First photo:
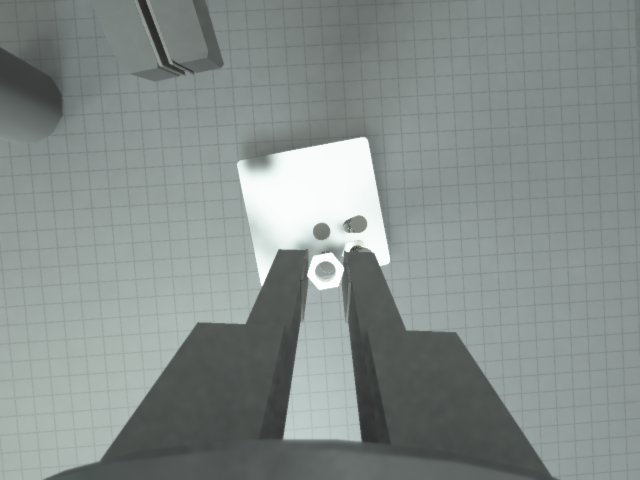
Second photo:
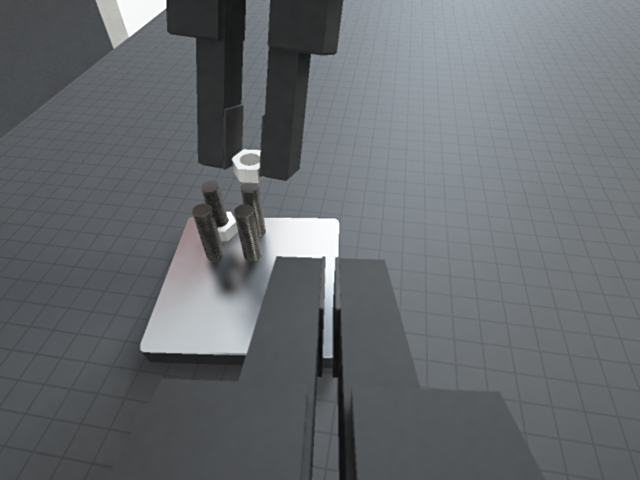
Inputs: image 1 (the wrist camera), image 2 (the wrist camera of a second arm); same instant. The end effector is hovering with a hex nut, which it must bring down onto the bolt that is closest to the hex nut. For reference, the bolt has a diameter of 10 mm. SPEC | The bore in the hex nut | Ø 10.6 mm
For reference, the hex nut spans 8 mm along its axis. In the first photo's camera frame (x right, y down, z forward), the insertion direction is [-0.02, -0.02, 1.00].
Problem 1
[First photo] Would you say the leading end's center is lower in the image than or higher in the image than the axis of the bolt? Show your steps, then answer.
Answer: Leading end at (325, 269), bolt at (328, 264)
Gap along the axis ≈ 7.8 mm
Pushed straight on, it lands at (324, 267)
Its miss has a component of 3.0 px down in the image
Scale that way ≈ 1.81 px/mm
Offset = 3.0 / 1.81 = 1.7 mm
=> Lower
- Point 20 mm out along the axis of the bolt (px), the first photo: (330, 269)
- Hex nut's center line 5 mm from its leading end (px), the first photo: (325, 270)
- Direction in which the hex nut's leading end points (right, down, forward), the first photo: [0.02, -0.03, 1.00]
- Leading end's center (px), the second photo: (251, 173)
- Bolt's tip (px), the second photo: (249, 186)
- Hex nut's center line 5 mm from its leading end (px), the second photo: (250, 165)
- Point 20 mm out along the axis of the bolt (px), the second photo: (243, 154)
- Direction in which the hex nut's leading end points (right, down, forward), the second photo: [-0.03, 0.68, 0.73]
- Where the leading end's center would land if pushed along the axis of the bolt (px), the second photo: (253, 185)
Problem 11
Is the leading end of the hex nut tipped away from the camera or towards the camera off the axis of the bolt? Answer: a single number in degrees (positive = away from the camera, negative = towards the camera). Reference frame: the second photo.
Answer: 1
